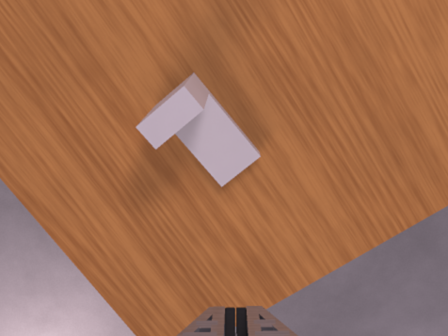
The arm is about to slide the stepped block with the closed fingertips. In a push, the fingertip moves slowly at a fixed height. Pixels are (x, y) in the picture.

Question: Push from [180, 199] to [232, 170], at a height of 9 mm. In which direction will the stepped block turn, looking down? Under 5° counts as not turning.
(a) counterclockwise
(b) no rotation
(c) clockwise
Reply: a
